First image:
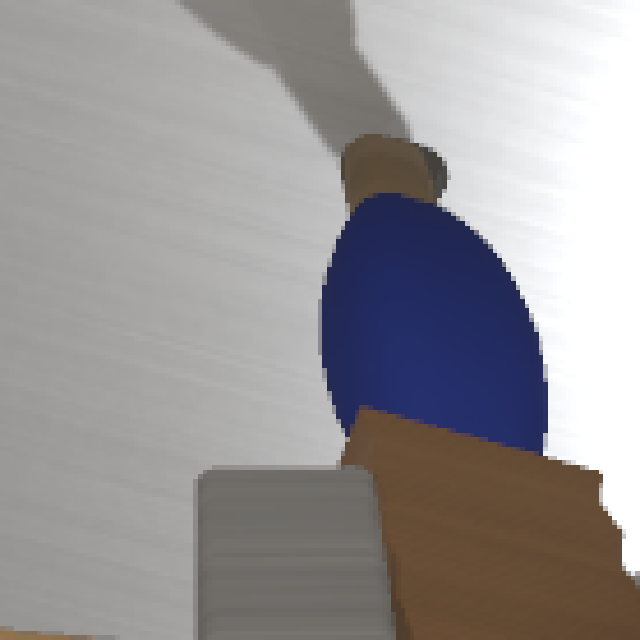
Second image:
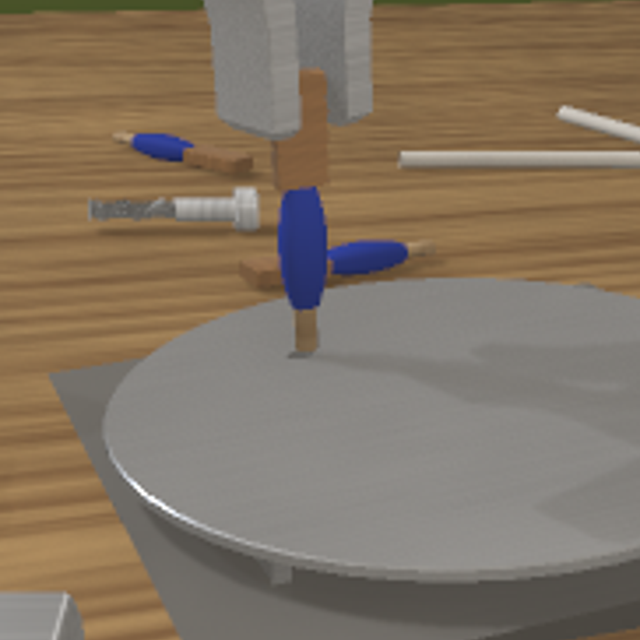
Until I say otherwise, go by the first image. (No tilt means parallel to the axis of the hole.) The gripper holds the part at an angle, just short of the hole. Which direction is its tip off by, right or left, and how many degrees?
Left, 2 degrees
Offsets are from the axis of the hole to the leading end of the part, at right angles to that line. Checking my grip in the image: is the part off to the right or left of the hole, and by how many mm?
Left, 0.7 mm
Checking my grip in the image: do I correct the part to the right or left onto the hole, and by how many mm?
Right, 0.7 mm
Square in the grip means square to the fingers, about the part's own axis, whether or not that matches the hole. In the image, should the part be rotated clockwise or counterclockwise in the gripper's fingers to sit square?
counterclockwise
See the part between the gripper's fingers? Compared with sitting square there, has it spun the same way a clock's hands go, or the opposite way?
It has spun the same way as a clock's hands, by 18°.
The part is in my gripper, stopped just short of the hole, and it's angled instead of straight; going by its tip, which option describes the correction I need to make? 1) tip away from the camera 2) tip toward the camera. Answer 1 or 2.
2
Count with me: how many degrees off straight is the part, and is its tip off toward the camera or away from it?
3 degrees, away from the camera.
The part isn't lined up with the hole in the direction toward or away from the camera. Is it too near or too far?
Too near
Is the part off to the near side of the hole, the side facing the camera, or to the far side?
near
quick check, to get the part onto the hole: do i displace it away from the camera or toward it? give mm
away from the camera, 1.4 mm
